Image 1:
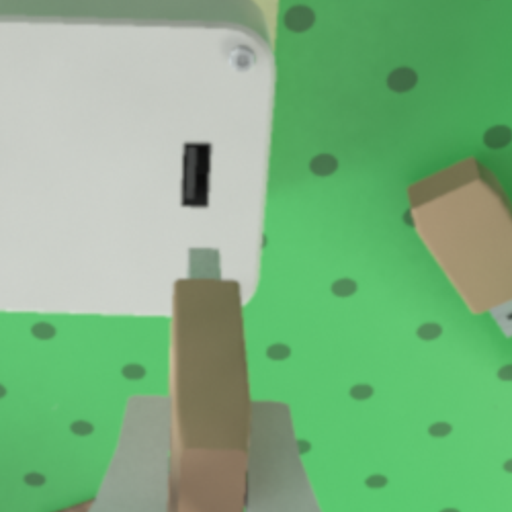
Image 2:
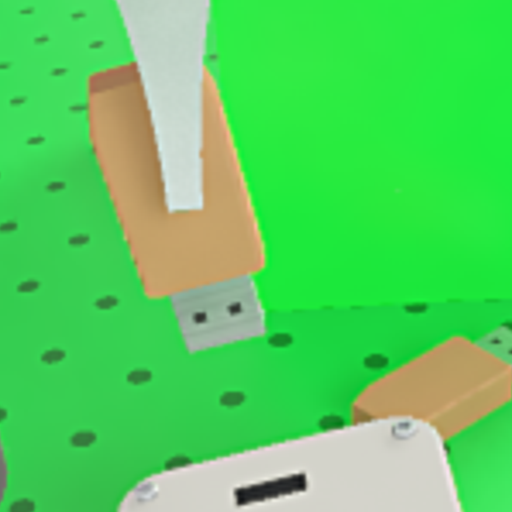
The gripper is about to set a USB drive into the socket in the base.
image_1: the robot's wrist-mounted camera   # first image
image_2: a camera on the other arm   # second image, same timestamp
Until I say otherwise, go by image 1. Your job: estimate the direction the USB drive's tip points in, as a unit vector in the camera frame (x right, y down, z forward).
[0.02, -0.52, 0.85]
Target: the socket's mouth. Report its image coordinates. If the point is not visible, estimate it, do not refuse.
[196, 175]
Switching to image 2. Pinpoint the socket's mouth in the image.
[270, 489]
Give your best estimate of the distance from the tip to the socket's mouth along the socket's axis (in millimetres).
31.0
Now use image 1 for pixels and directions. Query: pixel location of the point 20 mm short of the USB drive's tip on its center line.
[205, 366]
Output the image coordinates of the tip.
[201, 282]
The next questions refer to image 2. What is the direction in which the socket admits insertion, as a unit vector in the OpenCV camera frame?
[0.23, 0.68, 0.69]
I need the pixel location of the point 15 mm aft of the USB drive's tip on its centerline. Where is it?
[199, 253]
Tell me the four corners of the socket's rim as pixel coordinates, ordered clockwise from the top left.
[233, 488], [305, 471], [308, 490], [235, 507]
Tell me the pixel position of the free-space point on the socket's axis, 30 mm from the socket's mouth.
[222, 344]
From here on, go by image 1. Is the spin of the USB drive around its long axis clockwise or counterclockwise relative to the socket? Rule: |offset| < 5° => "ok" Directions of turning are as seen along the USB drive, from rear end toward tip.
ok
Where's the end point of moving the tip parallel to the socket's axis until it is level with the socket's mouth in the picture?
[199, 180]
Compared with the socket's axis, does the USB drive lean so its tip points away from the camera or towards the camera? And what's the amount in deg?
0.1° towards
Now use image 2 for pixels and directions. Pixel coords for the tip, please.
[226, 335]
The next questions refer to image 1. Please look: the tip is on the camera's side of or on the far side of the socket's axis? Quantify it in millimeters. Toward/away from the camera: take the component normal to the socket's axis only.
1.0 mm to the far side
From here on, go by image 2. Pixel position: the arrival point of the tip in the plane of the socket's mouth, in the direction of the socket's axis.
[276, 485]
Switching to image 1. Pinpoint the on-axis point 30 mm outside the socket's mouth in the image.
[198, 272]
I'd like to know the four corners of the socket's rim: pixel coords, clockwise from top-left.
[183, 142], [212, 142], [208, 207], [180, 207]
